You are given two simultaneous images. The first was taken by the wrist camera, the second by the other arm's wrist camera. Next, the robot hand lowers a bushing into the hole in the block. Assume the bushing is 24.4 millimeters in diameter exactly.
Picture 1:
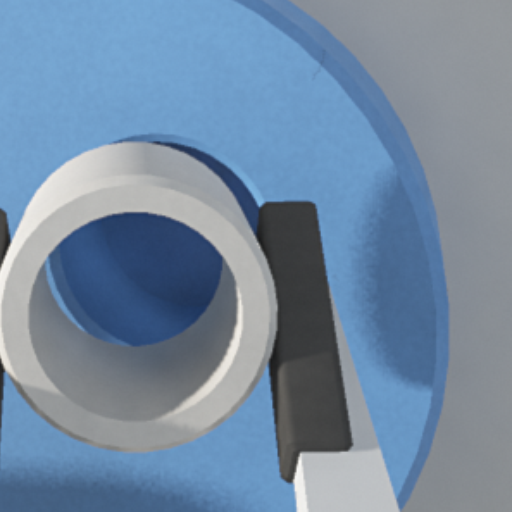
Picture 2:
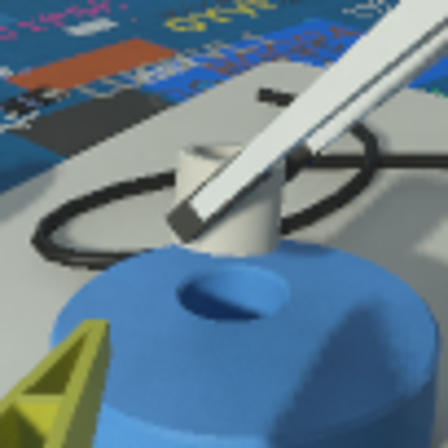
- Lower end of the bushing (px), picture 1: (133, 259)
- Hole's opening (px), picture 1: (159, 250)
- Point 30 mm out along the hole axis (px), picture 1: (89, 331)
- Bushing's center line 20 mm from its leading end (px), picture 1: (135, 316)
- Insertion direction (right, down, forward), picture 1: [0.24, -0.09, 0.97]
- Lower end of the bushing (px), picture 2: (224, 241)
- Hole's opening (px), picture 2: (233, 292)
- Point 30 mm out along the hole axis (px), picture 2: (232, 172)
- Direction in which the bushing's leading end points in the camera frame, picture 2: [-0.12, 0.94, 0.33]
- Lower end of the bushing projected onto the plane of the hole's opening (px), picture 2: (225, 290)
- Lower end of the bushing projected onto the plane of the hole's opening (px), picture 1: (159, 232)

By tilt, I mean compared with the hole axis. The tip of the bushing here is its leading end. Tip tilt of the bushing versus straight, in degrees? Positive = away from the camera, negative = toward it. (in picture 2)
-13°

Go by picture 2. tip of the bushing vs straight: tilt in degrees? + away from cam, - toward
-13°

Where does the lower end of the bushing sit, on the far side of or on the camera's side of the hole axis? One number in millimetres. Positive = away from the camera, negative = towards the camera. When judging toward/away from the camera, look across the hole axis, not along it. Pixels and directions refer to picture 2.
+0.9

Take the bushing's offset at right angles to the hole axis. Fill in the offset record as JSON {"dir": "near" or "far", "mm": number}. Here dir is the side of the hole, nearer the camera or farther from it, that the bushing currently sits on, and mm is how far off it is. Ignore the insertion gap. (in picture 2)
{"dir": "far", "mm": 0.9}

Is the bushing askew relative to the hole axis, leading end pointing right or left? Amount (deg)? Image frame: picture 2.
Left, 6°

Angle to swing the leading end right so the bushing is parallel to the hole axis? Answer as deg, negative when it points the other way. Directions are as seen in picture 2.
+6
